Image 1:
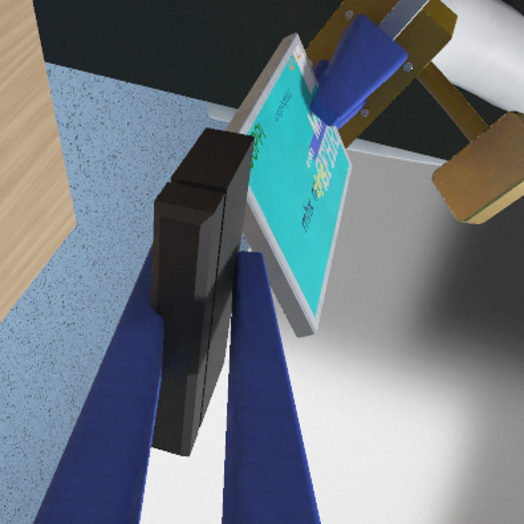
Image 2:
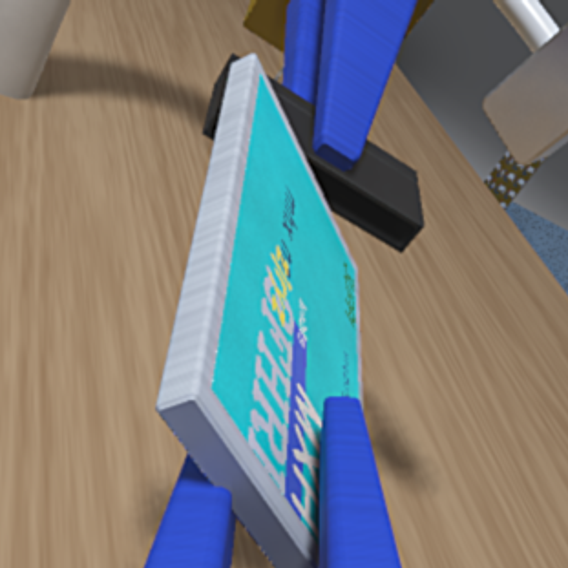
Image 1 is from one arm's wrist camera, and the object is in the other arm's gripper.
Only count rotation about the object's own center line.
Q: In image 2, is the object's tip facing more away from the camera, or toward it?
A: Away
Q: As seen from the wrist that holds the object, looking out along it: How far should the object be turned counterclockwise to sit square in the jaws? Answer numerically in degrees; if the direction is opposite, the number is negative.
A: -28
